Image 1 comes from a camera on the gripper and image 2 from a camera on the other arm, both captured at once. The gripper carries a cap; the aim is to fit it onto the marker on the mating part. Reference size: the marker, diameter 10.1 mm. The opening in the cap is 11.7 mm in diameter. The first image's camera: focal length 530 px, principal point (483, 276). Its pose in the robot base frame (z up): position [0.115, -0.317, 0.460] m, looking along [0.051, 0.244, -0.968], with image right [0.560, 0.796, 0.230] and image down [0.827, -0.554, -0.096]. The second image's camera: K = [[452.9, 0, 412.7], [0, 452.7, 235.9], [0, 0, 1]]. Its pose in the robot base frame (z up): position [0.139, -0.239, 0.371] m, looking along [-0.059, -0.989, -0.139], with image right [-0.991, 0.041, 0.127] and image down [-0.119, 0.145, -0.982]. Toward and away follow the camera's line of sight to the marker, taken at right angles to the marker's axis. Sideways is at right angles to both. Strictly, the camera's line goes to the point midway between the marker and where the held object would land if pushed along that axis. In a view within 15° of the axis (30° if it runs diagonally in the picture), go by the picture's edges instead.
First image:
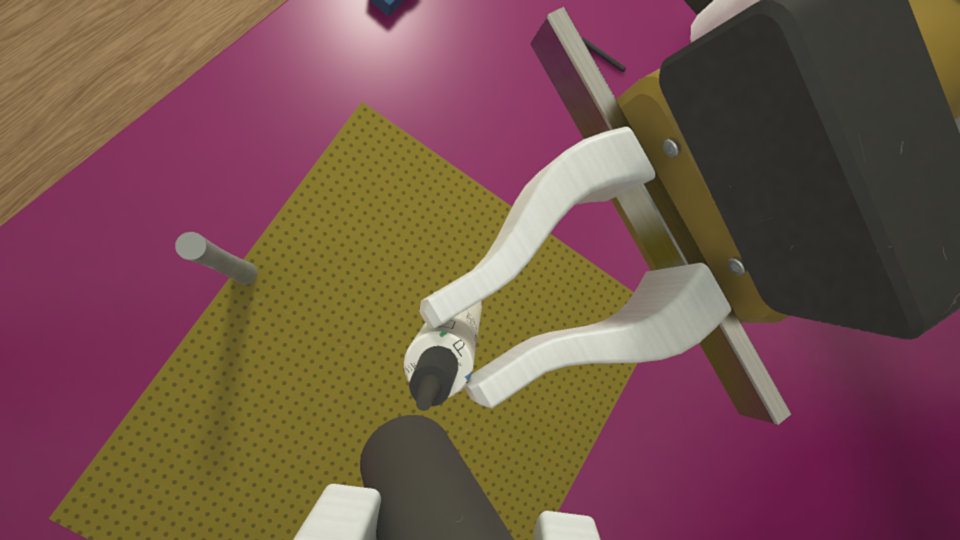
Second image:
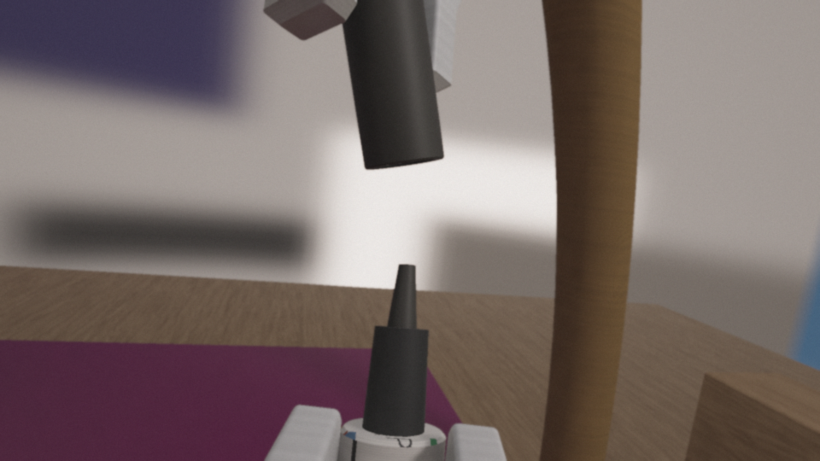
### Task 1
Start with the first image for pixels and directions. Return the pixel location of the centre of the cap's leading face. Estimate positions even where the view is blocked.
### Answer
(406, 458)

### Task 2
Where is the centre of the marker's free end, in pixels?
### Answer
(423, 403)

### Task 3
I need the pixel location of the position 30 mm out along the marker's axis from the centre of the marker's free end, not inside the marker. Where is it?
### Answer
(394, 477)

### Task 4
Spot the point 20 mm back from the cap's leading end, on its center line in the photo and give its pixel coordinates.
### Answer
(438, 532)

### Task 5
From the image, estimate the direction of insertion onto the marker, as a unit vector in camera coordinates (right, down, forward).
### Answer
[0.02, -0.11, 0.99]

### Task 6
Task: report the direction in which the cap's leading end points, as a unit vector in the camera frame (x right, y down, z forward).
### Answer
[-0.34, -0.15, 0.93]

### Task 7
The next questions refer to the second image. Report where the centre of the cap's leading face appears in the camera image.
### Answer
(404, 164)

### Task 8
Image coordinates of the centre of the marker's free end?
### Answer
(407, 264)

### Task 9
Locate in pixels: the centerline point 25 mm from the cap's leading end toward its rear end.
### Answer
(384, 23)

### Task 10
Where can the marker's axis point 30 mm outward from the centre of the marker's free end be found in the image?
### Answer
(420, 103)

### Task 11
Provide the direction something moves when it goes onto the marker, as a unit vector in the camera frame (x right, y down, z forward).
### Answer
[-0.08, 0.98, -0.18]

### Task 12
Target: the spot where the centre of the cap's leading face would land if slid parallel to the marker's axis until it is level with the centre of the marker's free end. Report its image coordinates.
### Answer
(395, 265)

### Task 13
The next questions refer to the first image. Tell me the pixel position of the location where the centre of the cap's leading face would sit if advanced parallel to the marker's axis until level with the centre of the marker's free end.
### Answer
(422, 415)

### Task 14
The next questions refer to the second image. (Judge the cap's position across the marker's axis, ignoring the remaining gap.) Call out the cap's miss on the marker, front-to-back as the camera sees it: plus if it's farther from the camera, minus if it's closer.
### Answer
+1.5 mm

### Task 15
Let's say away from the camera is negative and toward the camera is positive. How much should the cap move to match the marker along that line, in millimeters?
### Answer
+1.5 mm

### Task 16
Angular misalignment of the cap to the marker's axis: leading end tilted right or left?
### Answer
right

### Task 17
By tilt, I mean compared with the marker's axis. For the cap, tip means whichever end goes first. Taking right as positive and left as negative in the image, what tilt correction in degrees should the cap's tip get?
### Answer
-13°

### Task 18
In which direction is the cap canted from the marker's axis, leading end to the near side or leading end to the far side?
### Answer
far side

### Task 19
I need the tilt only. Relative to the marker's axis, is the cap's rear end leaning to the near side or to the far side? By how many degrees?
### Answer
near side, 17°

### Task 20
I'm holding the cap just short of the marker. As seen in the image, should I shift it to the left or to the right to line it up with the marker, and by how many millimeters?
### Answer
To the right, 2.0 mm

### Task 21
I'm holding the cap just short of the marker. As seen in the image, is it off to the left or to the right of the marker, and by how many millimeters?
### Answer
To the left, 2.0 mm

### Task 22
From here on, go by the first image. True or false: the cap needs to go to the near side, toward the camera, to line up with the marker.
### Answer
True
